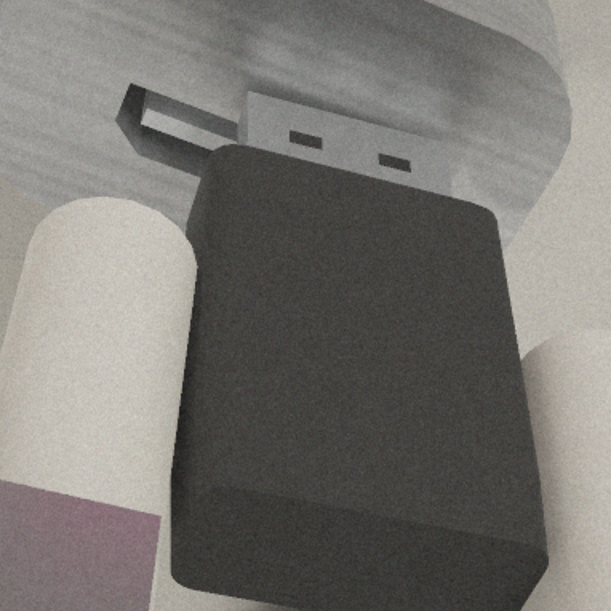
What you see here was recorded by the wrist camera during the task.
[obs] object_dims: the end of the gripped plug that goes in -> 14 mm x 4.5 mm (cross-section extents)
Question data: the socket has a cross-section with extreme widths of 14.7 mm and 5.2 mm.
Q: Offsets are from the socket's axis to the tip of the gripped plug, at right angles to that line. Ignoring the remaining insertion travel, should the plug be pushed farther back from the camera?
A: Yes.
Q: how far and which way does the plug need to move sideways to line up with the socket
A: 8.1 mm left
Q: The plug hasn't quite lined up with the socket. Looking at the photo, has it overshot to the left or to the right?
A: It has overshot to the right.
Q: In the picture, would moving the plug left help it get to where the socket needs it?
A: Yes
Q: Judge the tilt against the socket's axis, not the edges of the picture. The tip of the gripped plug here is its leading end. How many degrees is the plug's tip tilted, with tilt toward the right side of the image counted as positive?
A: -2°
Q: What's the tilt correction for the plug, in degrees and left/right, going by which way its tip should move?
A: 2° right
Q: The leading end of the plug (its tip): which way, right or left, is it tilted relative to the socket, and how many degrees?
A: Left, 2°
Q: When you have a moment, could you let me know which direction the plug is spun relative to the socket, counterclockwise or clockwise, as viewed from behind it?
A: Counterclockwise
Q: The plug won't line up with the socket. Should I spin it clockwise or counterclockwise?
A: Spin it 6° clockwise.
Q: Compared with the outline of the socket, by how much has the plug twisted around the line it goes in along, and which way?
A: Anticlockwise, 6°.
